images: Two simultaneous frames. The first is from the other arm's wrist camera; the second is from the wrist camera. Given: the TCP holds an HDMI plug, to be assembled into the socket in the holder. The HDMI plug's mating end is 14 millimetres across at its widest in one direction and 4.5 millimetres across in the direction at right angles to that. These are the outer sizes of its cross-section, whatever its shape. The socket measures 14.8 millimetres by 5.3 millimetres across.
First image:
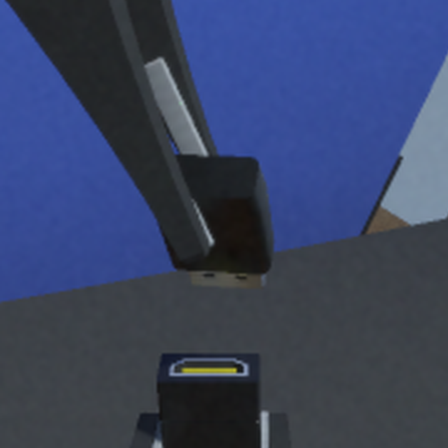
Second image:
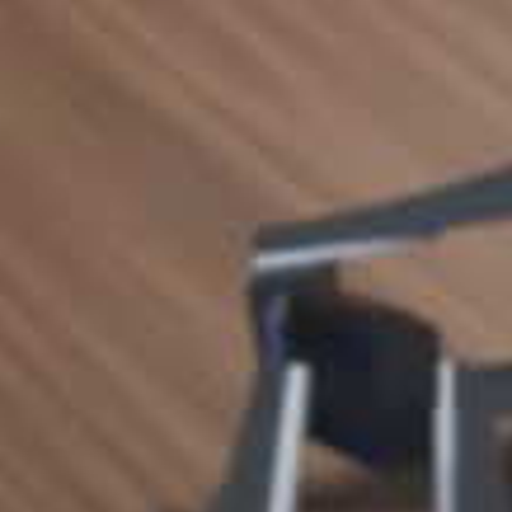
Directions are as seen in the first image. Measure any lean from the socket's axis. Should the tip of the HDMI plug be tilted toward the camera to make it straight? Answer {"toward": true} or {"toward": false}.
{"toward": true}
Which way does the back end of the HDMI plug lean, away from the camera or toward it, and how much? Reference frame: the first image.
Toward the camera, 34 degrees.
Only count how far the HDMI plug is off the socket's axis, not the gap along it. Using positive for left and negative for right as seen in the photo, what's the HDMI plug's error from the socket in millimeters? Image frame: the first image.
-5 mm
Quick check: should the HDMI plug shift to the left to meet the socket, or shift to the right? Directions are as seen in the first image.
It should shift to the left.
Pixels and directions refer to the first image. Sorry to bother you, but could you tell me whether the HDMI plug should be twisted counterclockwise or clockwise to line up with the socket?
Counterclockwise
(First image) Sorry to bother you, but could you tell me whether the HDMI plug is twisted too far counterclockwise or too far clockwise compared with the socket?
Clockwise
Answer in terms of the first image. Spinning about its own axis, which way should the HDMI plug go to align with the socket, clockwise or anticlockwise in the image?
It should go anticlockwise.
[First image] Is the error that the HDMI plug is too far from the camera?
No
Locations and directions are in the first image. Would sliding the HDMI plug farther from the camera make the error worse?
No
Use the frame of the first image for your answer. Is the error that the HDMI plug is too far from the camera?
No
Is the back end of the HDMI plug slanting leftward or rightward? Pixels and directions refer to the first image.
It slants leftward.
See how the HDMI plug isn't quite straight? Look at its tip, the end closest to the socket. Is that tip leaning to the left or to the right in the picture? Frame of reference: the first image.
Right
